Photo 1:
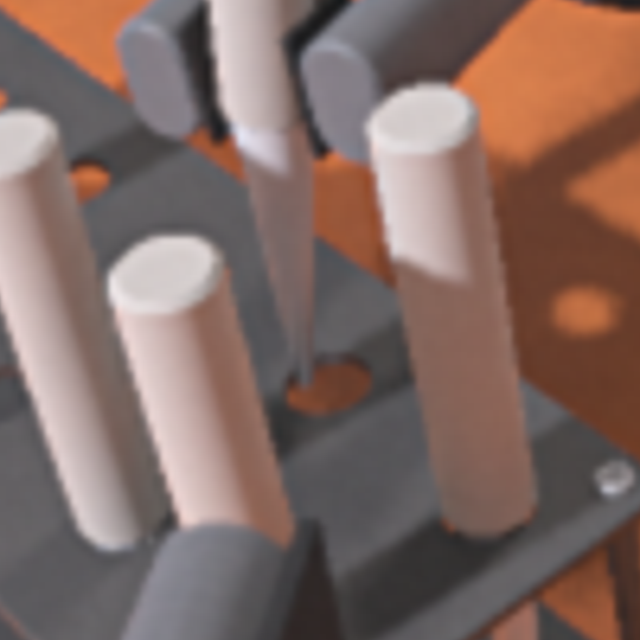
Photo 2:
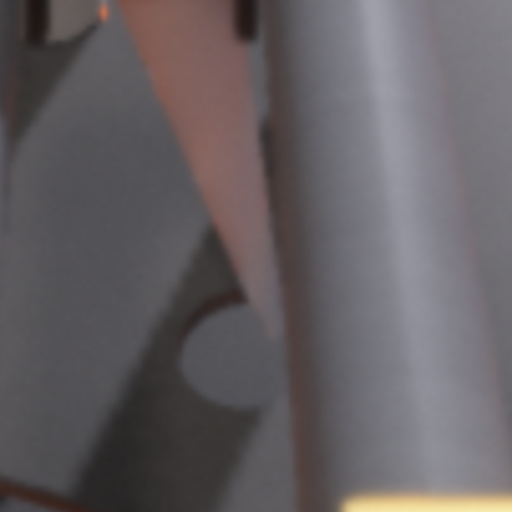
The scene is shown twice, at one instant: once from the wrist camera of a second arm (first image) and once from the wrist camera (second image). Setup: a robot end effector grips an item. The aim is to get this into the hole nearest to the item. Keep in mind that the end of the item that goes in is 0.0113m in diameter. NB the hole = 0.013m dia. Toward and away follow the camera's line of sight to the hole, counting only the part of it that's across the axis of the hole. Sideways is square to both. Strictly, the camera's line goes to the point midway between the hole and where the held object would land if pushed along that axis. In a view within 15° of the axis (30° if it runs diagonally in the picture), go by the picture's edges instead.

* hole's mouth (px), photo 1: (328, 382)
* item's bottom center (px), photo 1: (305, 383)
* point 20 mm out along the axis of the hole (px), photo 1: (303, 275)
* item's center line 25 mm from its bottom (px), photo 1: (289, 255)
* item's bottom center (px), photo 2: (273, 328)
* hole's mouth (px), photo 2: (245, 346)
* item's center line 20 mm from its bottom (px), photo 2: (234, 189)
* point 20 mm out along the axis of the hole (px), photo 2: (229, 208)
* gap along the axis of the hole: 0.3 mm
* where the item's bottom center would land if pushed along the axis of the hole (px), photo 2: (274, 329)
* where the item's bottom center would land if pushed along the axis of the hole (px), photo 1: (305, 384)

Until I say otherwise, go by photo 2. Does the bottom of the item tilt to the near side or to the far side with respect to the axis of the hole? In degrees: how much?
near side, 1°

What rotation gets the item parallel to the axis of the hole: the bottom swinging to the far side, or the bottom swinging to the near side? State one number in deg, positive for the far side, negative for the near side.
1

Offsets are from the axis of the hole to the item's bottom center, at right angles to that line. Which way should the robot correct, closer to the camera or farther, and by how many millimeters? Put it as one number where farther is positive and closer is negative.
-1.5 mm

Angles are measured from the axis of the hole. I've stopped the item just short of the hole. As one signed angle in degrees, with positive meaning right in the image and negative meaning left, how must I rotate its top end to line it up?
7°

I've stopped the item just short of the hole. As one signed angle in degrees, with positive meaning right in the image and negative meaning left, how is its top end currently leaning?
-7°
